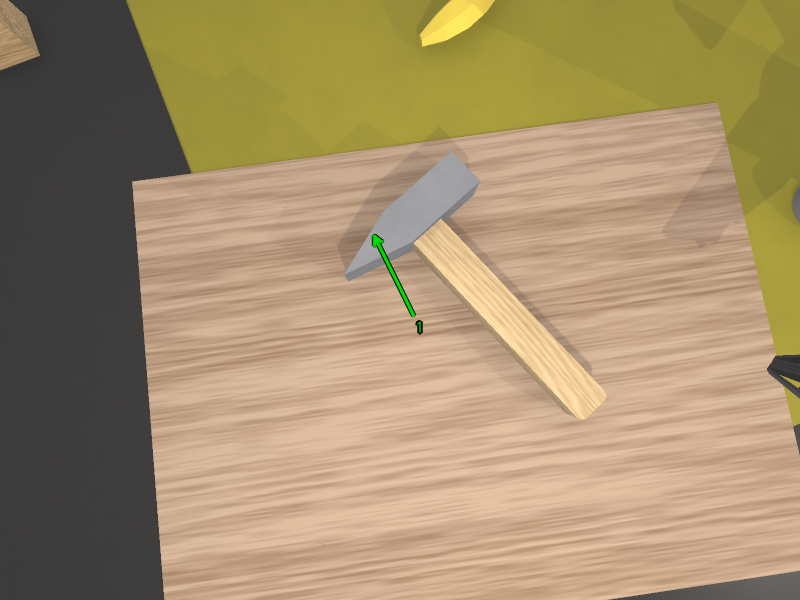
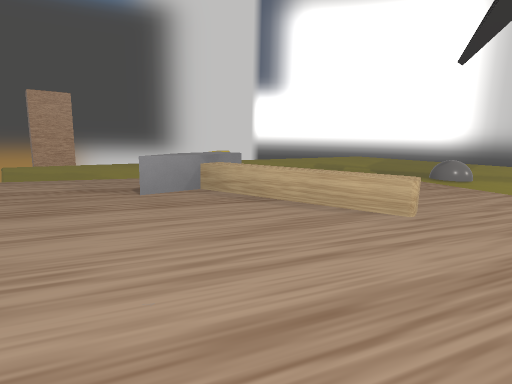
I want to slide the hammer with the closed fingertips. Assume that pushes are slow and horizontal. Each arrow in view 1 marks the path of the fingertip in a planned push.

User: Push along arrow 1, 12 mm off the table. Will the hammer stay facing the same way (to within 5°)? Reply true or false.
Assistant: false
